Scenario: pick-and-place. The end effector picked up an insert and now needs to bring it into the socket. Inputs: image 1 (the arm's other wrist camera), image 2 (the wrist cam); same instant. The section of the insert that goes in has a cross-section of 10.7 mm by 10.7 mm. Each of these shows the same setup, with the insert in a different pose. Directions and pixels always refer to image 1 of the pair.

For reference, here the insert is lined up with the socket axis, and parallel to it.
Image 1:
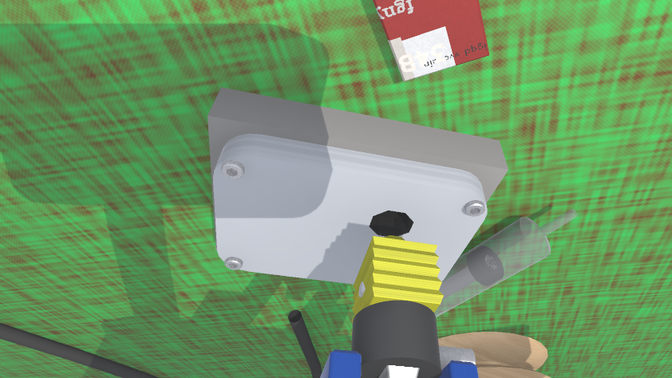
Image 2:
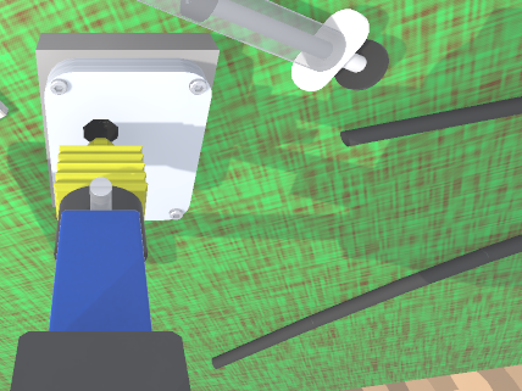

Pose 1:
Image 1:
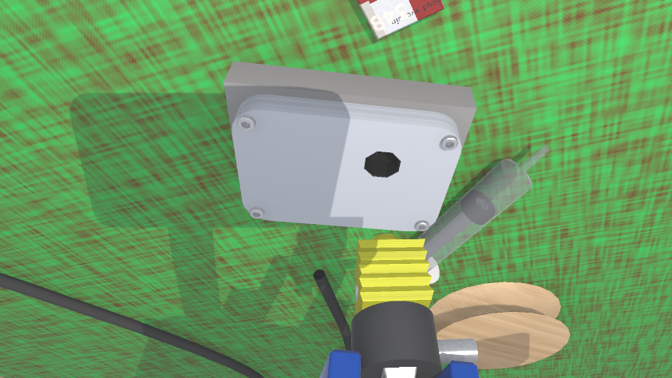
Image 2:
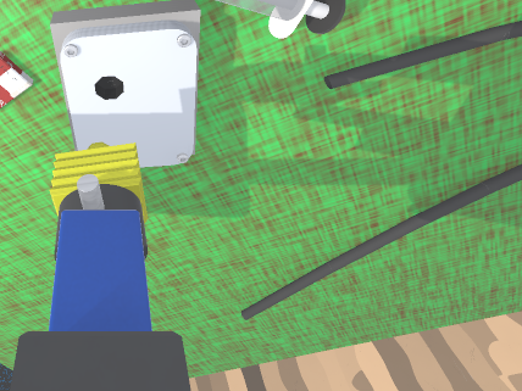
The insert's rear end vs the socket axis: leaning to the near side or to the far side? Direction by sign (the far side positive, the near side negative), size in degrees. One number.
2

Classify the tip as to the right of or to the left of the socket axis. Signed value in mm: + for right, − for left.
1
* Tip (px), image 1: (385, 242)
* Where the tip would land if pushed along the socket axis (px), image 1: (383, 156)
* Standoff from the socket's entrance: 37 mm

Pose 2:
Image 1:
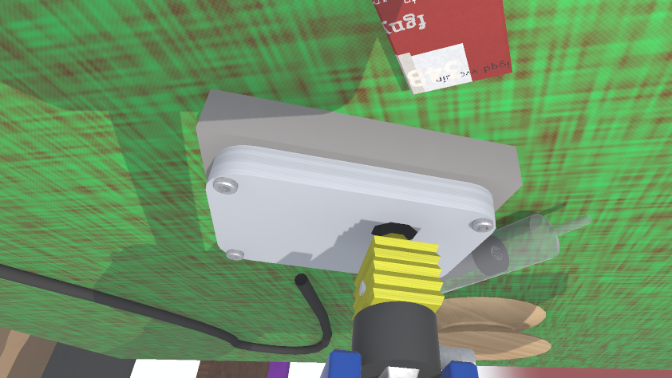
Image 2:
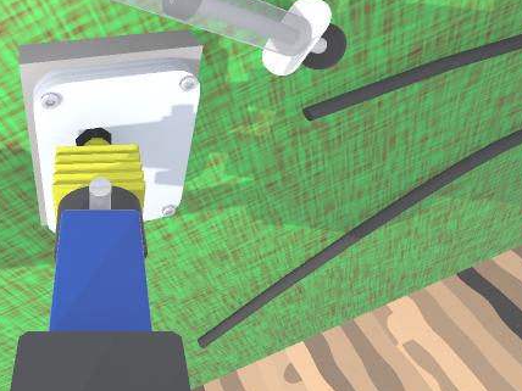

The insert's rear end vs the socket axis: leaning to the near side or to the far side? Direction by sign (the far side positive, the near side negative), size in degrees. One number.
-9

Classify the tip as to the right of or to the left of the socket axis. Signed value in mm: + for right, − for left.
0
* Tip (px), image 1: (393, 241)
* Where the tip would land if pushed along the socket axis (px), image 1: (393, 233)
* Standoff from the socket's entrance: 3 mm

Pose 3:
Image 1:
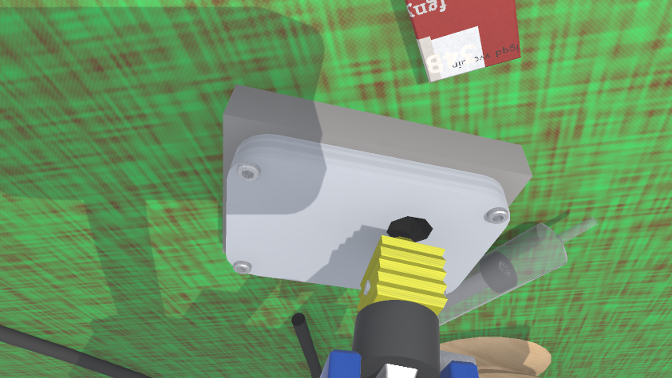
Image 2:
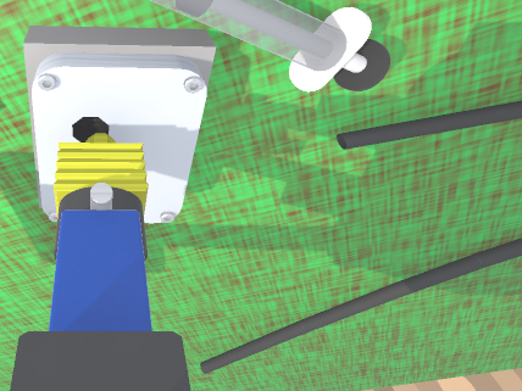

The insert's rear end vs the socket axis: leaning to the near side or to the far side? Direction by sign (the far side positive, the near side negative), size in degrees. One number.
-2

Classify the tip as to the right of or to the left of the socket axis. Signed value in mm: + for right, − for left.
-3
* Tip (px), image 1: (401, 245)
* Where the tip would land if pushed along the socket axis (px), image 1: (400, 236)
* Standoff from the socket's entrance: 3 mm

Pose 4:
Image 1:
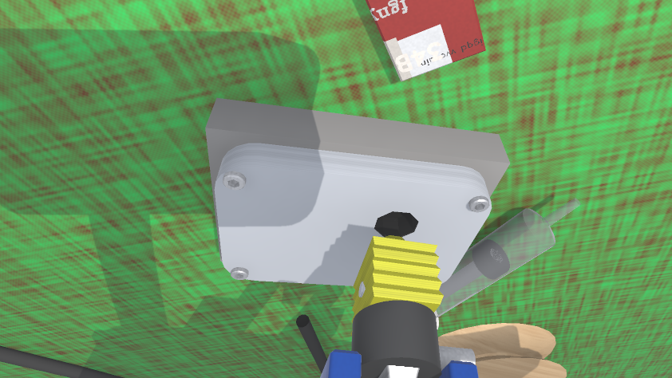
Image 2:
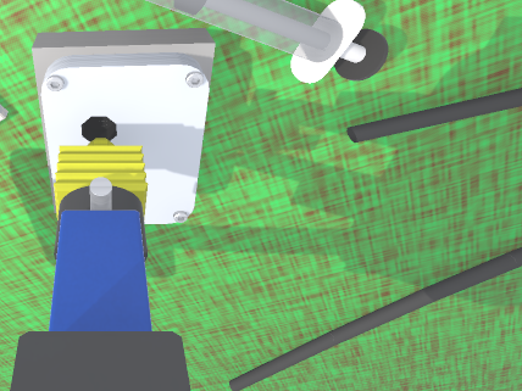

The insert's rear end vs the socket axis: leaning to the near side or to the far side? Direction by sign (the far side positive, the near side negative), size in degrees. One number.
-1

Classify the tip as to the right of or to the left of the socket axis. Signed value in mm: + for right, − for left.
-2
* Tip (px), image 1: (391, 244)
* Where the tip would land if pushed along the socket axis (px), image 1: (390, 225)
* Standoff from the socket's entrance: 7 mm

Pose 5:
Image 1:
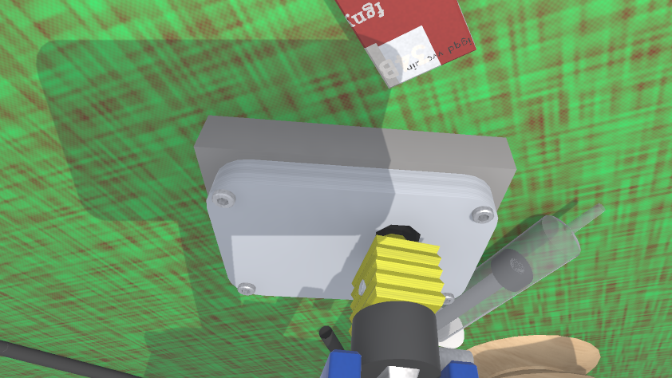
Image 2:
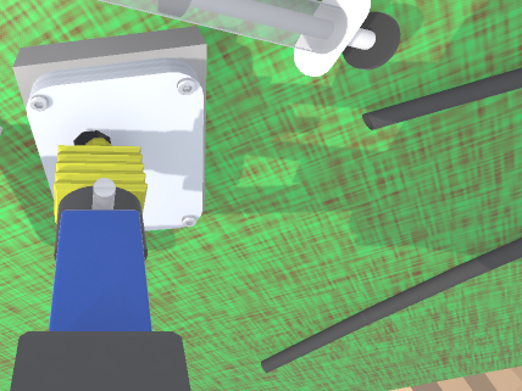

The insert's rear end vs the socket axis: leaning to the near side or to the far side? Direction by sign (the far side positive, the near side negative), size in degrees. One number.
1

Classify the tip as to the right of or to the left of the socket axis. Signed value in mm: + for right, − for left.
-1
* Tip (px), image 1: (392, 242)
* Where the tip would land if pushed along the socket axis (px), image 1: (392, 241)
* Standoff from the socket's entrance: 0 mm
